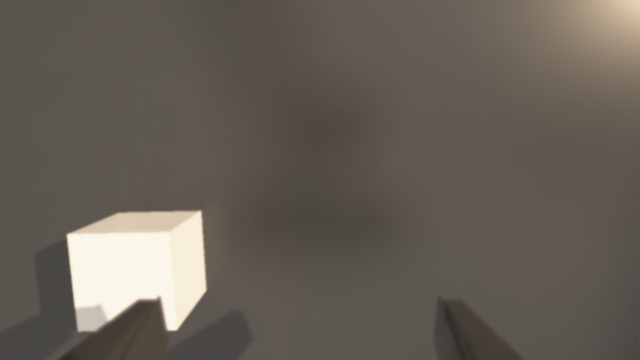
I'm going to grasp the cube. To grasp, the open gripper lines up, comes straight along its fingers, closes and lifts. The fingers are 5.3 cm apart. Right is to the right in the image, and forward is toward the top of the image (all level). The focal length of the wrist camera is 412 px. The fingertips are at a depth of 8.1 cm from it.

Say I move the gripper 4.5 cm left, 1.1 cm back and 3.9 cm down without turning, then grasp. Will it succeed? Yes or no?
Yes

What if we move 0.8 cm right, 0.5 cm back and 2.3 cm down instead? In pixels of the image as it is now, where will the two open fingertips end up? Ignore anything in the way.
(234, 295) and (443, 296)

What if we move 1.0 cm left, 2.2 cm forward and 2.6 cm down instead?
(163, 187) and (372, 186)

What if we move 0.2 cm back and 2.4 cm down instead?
(202, 282) and (410, 283)

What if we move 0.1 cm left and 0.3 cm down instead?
(167, 311) and (428, 312)

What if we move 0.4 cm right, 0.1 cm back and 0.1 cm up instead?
(181, 324) and (455, 325)
